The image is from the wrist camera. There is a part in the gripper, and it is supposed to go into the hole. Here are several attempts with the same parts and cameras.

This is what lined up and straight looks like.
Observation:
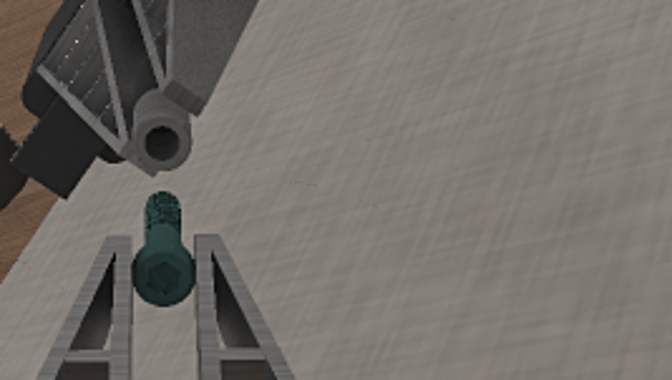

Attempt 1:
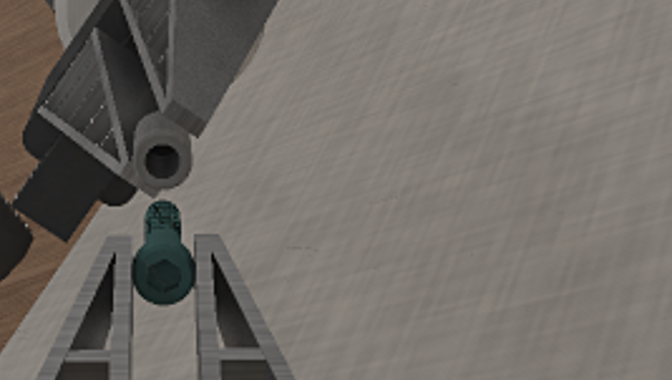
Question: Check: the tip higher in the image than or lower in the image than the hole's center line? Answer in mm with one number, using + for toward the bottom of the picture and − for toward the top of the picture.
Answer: 0
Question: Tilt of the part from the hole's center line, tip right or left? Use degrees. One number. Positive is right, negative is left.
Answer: 0
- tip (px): (162, 216)
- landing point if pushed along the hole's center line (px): (162, 162)
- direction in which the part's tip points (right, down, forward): [0.01, -0.15, 0.99]
